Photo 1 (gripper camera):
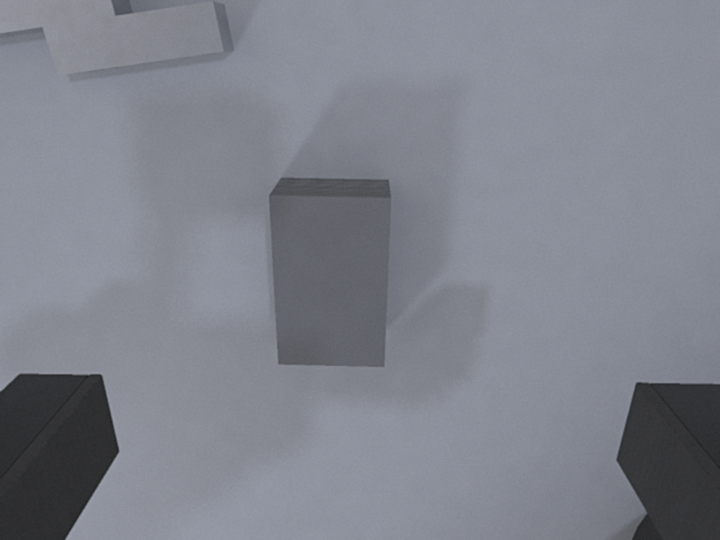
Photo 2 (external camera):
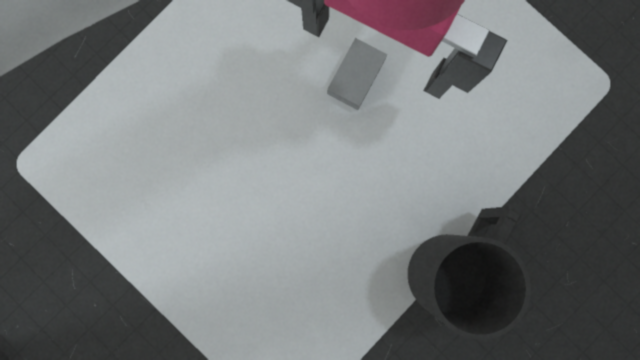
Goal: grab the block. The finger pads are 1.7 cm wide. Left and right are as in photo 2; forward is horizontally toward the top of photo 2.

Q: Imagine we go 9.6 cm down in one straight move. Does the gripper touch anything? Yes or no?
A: Yes
